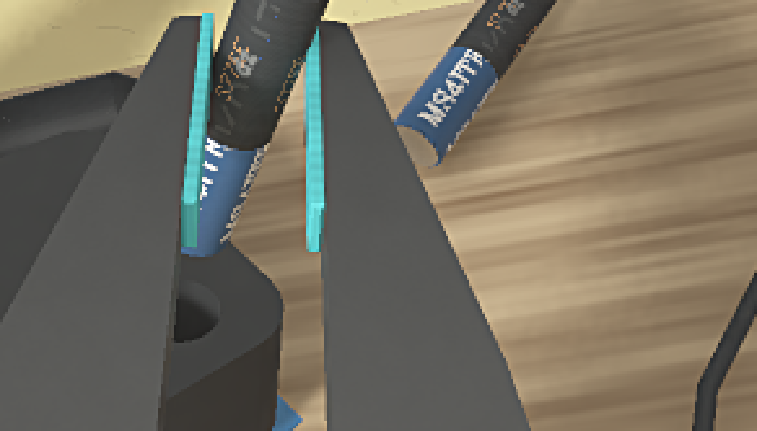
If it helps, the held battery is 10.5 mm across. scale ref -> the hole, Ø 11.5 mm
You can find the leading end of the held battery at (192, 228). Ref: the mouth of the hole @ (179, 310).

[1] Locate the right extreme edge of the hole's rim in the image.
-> (220, 310)
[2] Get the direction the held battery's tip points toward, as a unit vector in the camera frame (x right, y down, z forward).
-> [-0.30, 0.80, 0.52]
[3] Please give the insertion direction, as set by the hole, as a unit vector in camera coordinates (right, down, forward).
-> [-0.04, 0.86, 0.51]
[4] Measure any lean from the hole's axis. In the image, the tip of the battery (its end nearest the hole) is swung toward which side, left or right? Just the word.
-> left
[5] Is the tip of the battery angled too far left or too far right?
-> Too far left
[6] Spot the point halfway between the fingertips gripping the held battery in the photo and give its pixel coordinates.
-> (259, 35)
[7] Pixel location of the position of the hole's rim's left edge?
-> (138, 310)
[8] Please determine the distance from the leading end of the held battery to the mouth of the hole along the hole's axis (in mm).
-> 13.1
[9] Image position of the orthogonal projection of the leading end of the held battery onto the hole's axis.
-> (180, 240)
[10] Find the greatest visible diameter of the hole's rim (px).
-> 82
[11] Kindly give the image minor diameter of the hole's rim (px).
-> 61
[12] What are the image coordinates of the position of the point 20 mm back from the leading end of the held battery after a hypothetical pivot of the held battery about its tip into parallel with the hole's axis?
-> (193, 110)
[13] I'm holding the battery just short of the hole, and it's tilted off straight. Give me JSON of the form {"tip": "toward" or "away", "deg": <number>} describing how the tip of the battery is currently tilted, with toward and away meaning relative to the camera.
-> {"tip": "away", "deg": 3}
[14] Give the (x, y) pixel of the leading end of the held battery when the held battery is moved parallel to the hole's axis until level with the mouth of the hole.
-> (191, 298)
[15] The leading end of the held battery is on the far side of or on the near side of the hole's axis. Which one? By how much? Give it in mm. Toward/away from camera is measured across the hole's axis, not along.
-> 2.2 mm to the far side
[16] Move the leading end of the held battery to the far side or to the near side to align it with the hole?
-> near side
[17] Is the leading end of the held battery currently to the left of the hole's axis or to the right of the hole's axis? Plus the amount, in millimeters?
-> 1.6 mm right
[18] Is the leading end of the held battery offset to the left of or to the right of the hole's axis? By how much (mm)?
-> 1.6 mm right
